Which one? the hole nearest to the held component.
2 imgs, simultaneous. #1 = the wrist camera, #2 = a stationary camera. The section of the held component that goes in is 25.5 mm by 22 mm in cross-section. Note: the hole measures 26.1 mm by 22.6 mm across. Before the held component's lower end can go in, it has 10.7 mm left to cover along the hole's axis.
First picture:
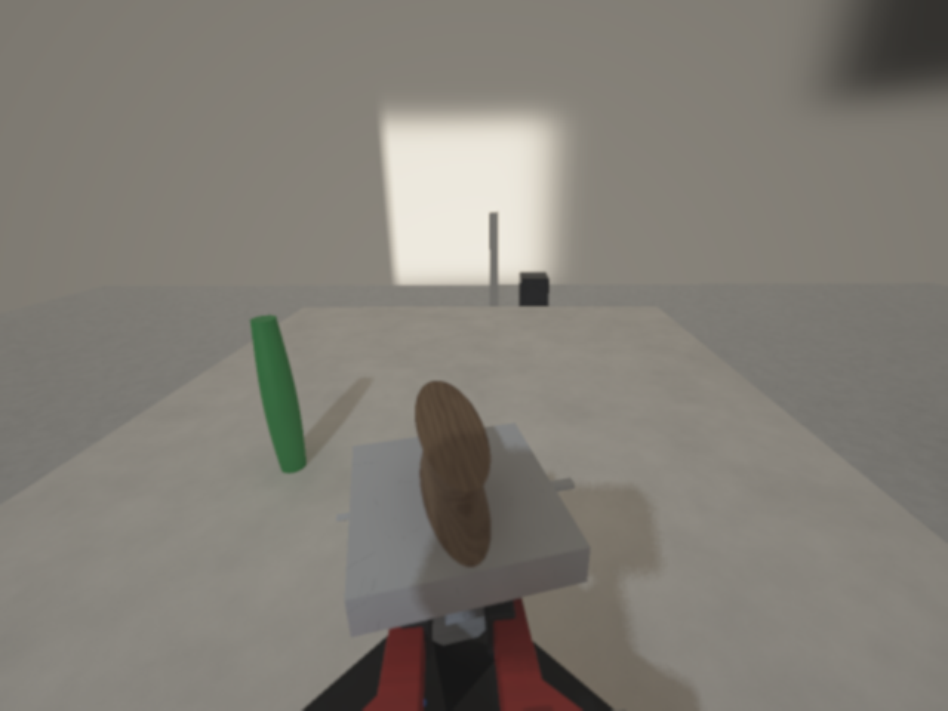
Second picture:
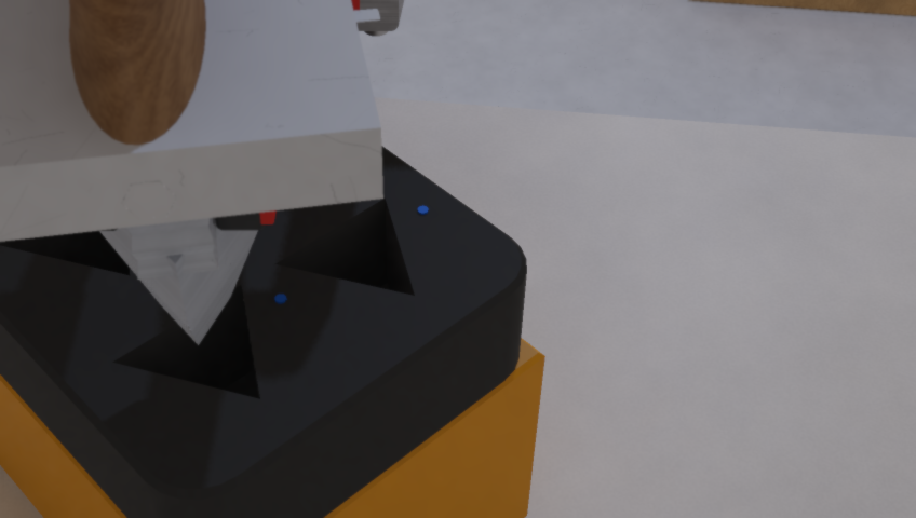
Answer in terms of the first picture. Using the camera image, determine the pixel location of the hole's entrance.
[461, 662]
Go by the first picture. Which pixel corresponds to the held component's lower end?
[458, 631]
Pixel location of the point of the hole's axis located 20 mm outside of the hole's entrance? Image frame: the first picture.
[459, 618]
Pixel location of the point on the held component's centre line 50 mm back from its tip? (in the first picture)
[452, 505]
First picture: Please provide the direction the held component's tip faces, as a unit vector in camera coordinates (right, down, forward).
[0.01, 0.93, 0.37]
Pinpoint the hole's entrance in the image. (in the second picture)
[205, 346]
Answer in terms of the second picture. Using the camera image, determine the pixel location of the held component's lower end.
[196, 315]
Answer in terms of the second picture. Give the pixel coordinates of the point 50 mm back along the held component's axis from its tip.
[145, 53]
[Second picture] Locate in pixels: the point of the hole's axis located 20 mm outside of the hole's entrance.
[188, 261]
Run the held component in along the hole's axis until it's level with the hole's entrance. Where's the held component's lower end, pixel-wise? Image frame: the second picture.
[205, 359]
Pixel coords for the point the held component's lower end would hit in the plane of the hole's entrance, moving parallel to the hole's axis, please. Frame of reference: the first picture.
[459, 653]
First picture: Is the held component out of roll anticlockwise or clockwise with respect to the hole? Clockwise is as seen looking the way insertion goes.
Clockwise
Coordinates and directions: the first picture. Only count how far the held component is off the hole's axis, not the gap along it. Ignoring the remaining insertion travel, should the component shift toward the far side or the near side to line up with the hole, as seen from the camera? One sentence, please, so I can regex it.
It should shift toward the near side.
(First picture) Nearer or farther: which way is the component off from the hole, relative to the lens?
Farther
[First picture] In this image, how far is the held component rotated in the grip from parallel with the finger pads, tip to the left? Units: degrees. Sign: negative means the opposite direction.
0
